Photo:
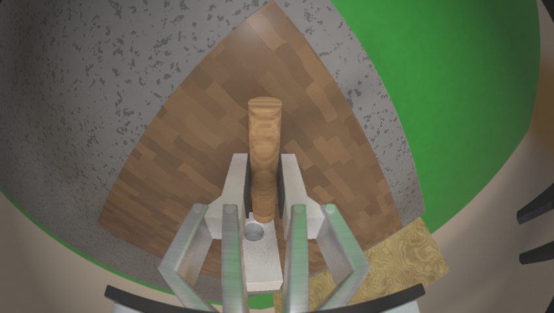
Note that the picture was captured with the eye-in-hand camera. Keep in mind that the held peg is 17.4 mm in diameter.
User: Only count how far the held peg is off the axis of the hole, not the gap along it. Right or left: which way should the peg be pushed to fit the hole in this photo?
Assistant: It should be pushed to the left.
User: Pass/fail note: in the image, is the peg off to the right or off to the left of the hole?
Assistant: Off to the right
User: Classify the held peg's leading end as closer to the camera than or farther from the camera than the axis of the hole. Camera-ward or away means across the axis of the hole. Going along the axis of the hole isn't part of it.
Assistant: farther
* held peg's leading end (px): [263, 214]
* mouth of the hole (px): [253, 230]
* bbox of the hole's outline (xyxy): [243, 221, 263, 239]
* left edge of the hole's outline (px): [242, 229]
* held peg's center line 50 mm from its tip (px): [264, 166]
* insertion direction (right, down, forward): [-0.08, 0.80, 0.60]
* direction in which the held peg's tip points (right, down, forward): [-0.03, 0.79, 0.61]
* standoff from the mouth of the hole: 18.1 mm
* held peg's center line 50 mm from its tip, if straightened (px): [267, 166]
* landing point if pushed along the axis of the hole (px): [262, 226]
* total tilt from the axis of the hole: 3 degrees
